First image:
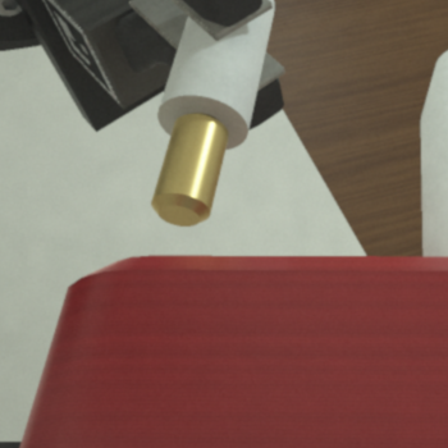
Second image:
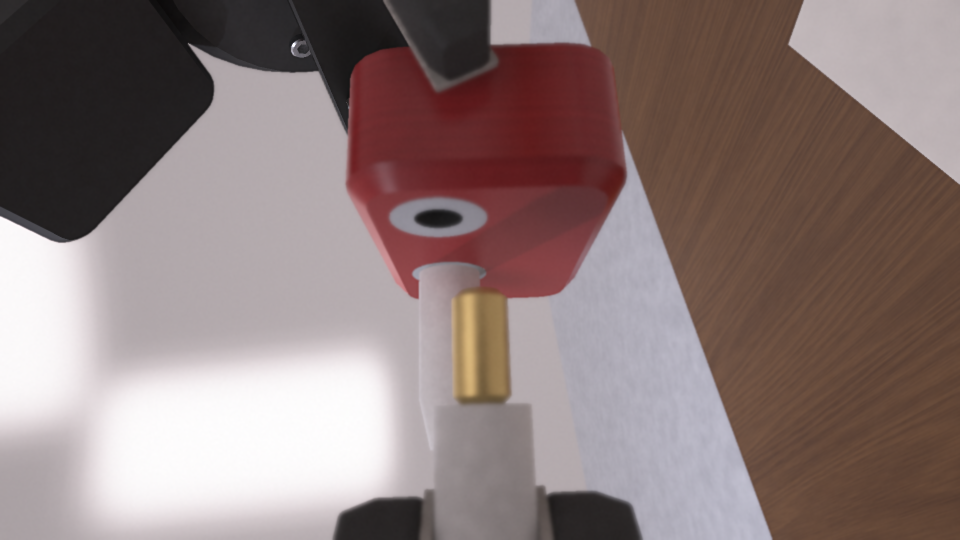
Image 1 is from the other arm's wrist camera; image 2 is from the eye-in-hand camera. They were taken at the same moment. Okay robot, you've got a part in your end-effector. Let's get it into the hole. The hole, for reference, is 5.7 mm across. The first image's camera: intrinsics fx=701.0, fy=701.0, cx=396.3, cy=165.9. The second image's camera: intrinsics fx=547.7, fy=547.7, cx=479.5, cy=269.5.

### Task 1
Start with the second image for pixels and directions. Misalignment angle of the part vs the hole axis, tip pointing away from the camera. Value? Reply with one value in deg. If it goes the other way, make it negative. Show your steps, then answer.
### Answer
If it were straight, the part would be seen about 74° from end-on
It's seen about 77° from end-on
Its back end leans 77 - 74 = 3° away from the camera, so its tip points towards the camera
Answer: -3
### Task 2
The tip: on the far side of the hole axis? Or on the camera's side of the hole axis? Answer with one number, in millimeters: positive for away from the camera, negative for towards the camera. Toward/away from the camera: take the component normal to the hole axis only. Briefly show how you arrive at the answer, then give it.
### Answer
The second image: tip at [479, 291], hole at [438, 218]
The first image: tip at [179, 216], hole at [215, 301]
Let g be the gap along the axis, d the offset away from the second image's camera, and s the offset to the right in the second image
s ≈ 4.2 mm
In the second image it looks 7.2 mm out along the axis: 0.92 g + 0.39 d - 0.01 s = 7.2
In the first image it looks -4.6 mm across the axis (right is positive): 0.95 d + 0.31 s = -4.6
Solving: g = 10.5 mm, d = -6.2 mm
Answer: -6.2
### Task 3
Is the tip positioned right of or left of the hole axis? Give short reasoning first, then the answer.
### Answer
Tip at [479, 291], hole at [438, 218]
Gap along the axis ≈ 10.6 mm
Pushed straight in, it lands at [476, 194]
Its miss has a component of 38.1 px right
Scale that way ≈ 9.06 px/mm
Offset = 38.1 / 9.06 = 4.2 mm
Answer: right
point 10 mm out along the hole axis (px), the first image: [232, 196]
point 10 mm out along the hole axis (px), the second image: [439, 302]
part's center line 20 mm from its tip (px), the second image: [485, 509]
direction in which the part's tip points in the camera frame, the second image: [-0.03, -0.96, 0.27]
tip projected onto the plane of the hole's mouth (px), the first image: [156, 322]
